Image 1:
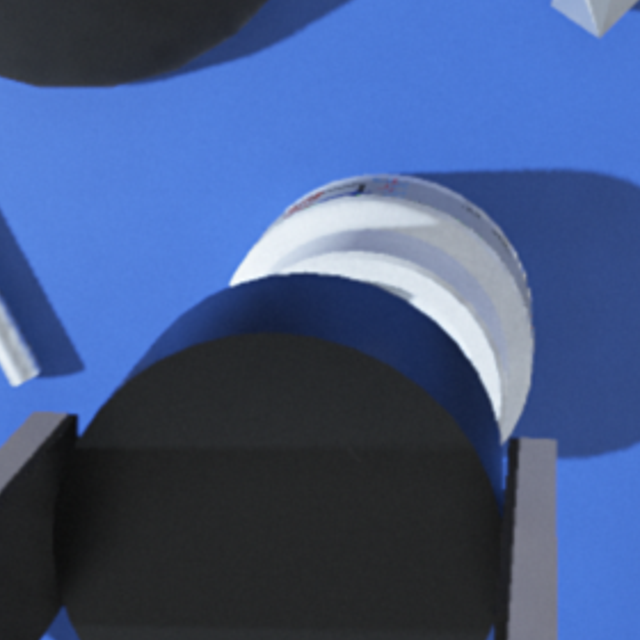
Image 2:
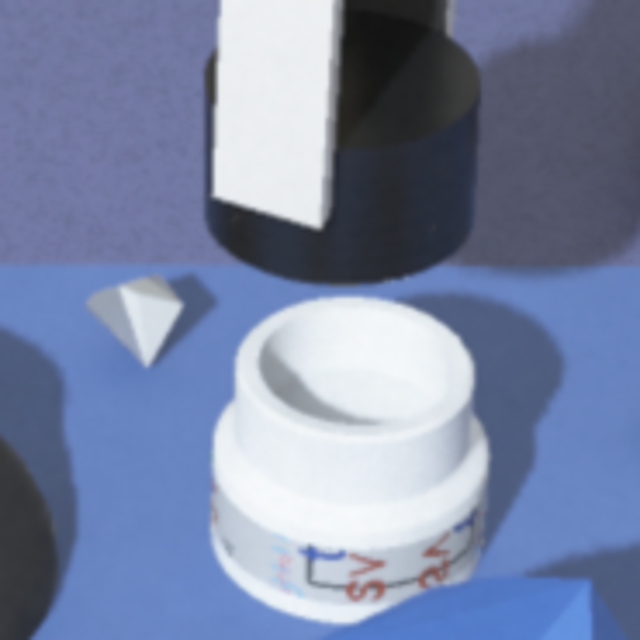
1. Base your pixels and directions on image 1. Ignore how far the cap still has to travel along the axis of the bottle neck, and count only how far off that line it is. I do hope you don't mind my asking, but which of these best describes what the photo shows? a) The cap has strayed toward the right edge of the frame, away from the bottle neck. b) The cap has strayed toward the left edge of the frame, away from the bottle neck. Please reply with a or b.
b
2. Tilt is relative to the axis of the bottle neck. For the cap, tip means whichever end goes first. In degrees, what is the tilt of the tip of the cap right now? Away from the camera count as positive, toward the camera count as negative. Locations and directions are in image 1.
+2°
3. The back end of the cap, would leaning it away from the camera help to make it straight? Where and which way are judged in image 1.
Yes
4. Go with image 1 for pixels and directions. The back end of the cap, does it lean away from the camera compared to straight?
No
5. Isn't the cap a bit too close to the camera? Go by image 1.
Yes
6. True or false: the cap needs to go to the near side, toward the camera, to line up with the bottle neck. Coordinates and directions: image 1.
False
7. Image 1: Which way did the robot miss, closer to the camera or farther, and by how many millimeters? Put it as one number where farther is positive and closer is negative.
-2.8 mm
